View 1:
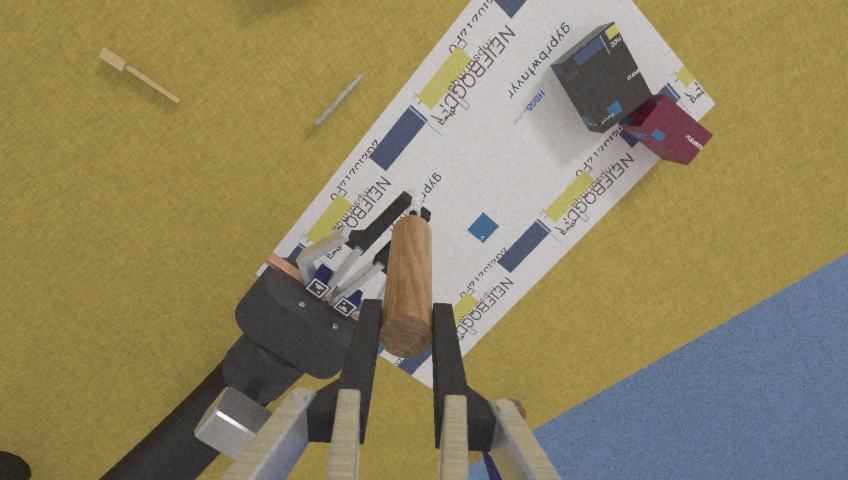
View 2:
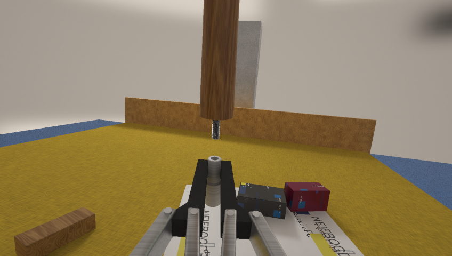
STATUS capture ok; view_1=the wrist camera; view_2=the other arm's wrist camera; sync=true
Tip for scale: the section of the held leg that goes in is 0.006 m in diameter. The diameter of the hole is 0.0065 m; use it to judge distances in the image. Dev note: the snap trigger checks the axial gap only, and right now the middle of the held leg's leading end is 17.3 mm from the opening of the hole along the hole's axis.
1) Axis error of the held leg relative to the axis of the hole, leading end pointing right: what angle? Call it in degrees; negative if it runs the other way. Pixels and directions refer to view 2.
0
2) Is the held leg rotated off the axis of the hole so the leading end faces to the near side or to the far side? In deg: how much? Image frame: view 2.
0 degrees
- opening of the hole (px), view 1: (413, 214)
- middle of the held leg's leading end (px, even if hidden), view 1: (412, 222)
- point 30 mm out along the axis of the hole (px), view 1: (412, 230)
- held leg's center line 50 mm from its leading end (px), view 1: (410, 255)
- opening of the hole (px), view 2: (214, 158)
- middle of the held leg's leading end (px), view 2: (215, 138)
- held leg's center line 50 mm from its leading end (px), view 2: (218, 73)
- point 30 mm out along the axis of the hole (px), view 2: (216, 123)
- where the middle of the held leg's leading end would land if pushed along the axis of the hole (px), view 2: (214, 158)
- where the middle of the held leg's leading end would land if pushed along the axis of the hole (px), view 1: (413, 214)
